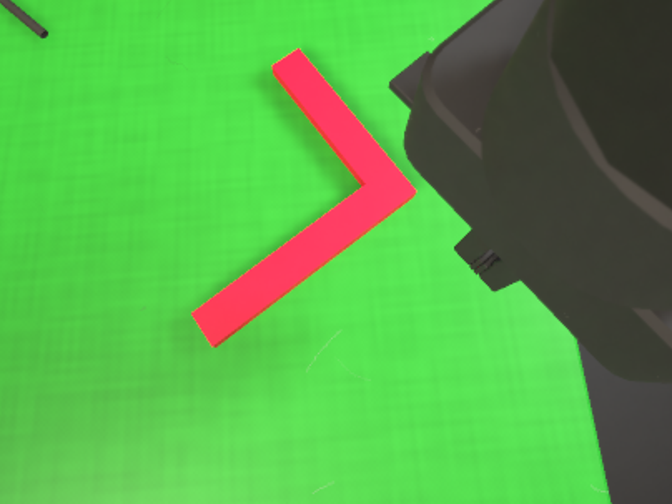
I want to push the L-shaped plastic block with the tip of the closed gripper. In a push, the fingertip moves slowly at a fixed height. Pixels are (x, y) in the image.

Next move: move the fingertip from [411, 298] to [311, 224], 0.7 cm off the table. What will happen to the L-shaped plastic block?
It slides, and turns clockwise by about 10° (seen from above).
